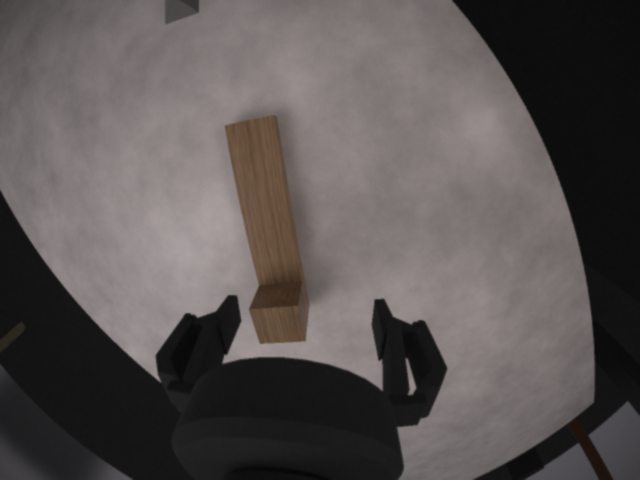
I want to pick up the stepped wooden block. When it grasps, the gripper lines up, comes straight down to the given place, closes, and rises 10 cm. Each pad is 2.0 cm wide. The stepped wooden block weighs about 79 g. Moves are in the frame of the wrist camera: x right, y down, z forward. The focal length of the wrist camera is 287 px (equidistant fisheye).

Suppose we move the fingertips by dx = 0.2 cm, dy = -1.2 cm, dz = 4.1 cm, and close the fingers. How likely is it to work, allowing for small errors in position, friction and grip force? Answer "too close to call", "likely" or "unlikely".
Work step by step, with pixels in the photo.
Open fingertips: (255, 281) and (366, 283)
Their height above the table: 2.8 cm
Way in: clear.
The fingers overlap it by 2.2 cm from their tips.
They only catch its edge, so the first finger pushes it aside.
Answer: unlikely

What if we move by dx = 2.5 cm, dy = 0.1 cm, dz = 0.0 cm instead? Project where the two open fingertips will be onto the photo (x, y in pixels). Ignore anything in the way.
(277, 311) and (409, 312)

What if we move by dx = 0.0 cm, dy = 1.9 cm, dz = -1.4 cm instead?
(235, 342) and (375, 347)

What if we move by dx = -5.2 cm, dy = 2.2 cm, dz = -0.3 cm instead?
(170, 335) and (290, 347)

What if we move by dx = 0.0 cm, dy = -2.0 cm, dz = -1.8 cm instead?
(230, 282) and (379, 285)
